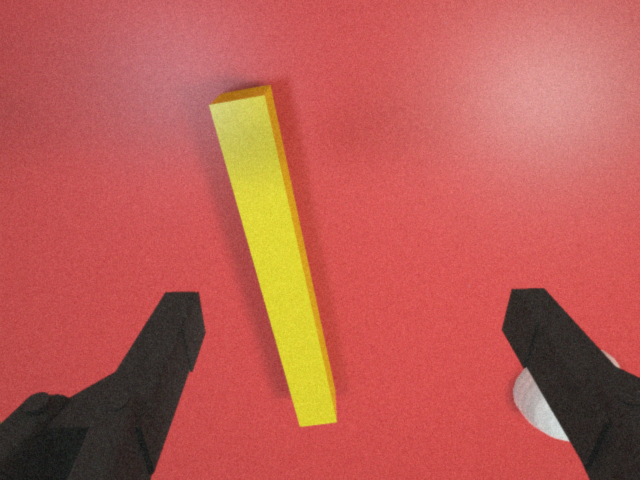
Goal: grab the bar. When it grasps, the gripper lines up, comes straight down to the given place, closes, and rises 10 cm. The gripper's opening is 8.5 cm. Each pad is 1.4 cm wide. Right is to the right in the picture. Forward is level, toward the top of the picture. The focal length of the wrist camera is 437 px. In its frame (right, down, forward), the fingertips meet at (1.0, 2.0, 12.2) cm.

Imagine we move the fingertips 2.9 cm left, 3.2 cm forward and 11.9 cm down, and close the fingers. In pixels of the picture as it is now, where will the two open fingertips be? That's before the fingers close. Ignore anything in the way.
(190, 105) and (366, 103)

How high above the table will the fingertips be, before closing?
0.8 cm

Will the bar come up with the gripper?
Yes.
